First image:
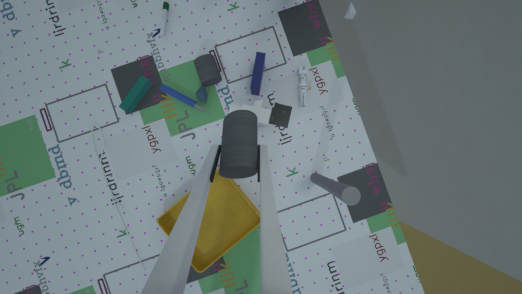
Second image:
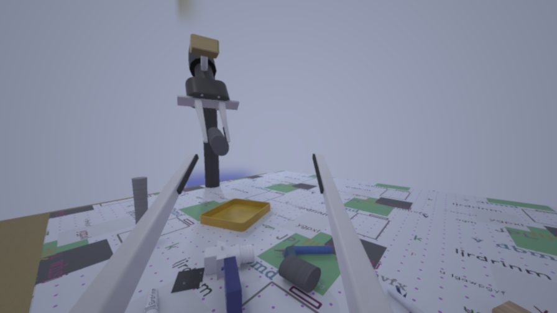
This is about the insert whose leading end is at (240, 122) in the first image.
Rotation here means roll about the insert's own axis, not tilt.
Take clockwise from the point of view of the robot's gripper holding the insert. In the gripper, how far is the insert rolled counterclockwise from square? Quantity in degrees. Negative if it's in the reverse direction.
-24
